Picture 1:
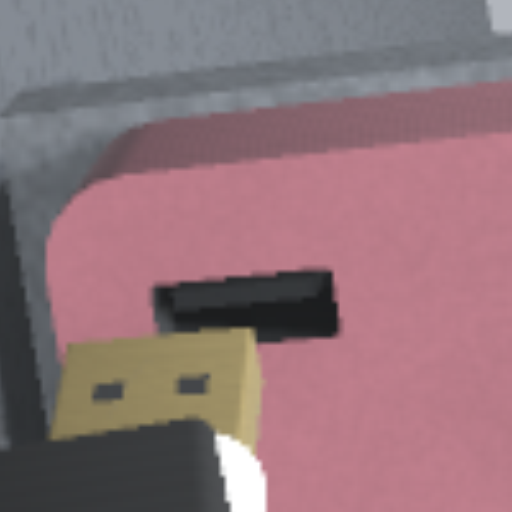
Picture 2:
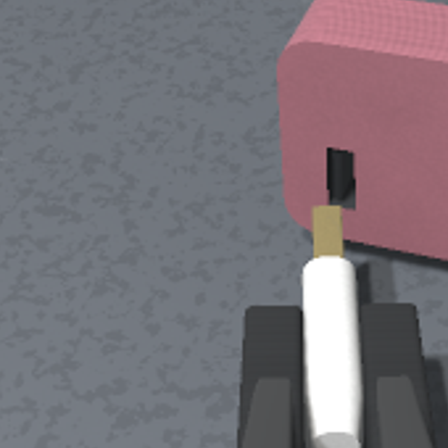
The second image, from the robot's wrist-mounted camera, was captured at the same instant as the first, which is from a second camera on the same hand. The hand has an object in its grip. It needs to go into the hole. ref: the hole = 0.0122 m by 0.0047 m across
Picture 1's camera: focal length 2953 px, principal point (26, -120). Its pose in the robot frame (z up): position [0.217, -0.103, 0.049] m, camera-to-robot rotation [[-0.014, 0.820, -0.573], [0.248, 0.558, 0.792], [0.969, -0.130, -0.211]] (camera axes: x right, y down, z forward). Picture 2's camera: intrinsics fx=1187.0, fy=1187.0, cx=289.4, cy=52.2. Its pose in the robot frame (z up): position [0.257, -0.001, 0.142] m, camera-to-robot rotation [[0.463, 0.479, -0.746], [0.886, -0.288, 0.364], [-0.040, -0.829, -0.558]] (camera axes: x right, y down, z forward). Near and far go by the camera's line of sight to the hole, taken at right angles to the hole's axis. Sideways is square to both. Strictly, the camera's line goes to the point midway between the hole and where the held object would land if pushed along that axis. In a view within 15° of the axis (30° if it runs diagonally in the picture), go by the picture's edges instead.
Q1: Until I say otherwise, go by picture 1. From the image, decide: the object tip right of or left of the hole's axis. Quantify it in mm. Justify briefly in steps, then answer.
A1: Tip at (164, 361), hole at (244, 310)
Gap along the axis ≈ 8.6 mm
Pushed straight in, it lands at (183, 320)
Its miss has a component of 52.8 px left
Scale that way ≈ 15.22 px/mm
Offset = 52.8 / 15.22 = 3.5 mm
Answer: left, 3.5 mm
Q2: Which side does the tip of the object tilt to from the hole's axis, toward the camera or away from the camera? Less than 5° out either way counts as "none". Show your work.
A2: Tip at (164, 361)
10 mm back along its center line: (150, 462)
If it were straight, that would be at (140, 414)
The difference has a component of 43.4 px away from the camera
At about 15.58 px/mm, that's 43.4 / 15.58 = 2.8 mm
Its rear end leans asin(2.8 / 10) = 16° that way, so its tip points toward the camera
Answer: toward
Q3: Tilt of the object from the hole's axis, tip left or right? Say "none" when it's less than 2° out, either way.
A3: left
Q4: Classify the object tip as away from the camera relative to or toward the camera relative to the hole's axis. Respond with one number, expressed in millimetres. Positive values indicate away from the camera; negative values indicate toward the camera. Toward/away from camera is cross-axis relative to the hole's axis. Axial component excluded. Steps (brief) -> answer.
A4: Picture 1: tip at (164, 361), hole at (244, 310)
Picture 2: tip at (327, 233), hole at (341, 179)
Let g be the gap along the axis, d the offset away from picture 1's camera, and s the offset to the right in picture 1
s ≈ -3.5 mm
In picture 1 it looks 4.9 mm out along the axis: 0.32 g + 0.95 d + 0.03 s = 4.9
In picture 2 it looks 8.7 mm out along the axis: 0.68 g + 0.14 d - 0.72 s = 8.7
Solving: g = 8.6 mm, d = 2.4 mm
Answer: 2.4
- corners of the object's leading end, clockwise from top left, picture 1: (65, 340), (252, 324), (264, 382), (79, 397)
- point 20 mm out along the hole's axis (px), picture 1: (205, 412)
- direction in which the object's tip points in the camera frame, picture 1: [0.13, -0.47, 0.87]
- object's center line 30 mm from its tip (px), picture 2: (332, 384)
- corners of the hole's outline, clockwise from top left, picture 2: (326, 146), (354, 152), (355, 210), (327, 205)
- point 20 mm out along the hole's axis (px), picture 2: (301, 263)
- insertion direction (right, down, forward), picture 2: [0.32, -0.54, 0.78]
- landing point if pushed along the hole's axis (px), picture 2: (342, 199)
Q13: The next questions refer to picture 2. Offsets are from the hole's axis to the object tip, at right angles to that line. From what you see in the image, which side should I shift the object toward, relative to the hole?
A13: The left
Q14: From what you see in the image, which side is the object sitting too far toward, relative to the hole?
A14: The right
